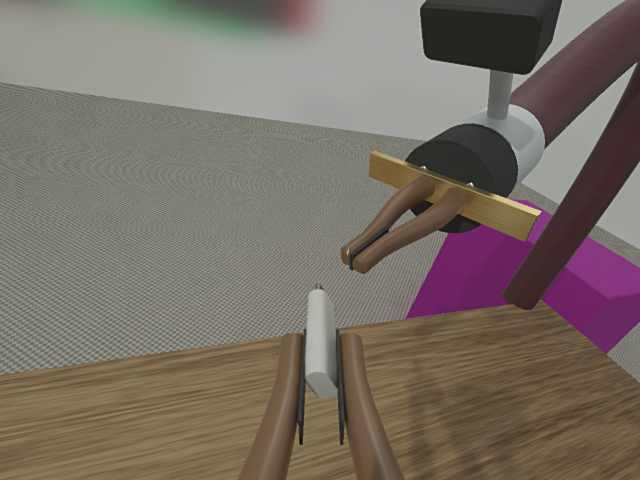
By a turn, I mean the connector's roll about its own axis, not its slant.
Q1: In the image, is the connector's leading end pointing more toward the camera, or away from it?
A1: away
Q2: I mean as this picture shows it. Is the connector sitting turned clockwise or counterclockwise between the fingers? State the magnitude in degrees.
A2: counterclockwise, 26°
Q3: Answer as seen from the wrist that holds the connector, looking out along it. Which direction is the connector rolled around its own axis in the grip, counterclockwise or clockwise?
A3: counterclockwise
